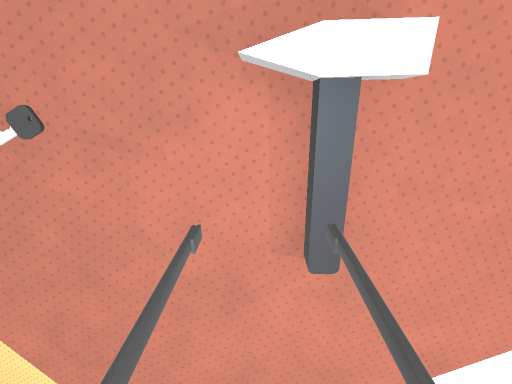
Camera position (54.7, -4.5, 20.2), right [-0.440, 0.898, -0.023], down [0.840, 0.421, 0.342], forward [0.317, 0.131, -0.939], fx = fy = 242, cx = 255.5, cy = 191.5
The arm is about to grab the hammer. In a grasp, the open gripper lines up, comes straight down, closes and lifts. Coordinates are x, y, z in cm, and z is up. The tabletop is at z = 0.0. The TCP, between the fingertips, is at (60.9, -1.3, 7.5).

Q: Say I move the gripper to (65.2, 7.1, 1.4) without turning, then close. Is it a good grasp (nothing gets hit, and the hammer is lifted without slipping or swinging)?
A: No.

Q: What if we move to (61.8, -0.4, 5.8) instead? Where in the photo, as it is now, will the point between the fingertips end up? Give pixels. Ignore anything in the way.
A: (269, 233)

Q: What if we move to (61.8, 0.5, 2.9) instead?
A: (278, 219)

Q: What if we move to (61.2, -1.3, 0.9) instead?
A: (261, 195)

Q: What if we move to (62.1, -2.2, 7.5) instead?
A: (241, 239)

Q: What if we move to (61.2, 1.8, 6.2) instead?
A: (303, 241)

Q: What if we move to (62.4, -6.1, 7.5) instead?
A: (179, 217)
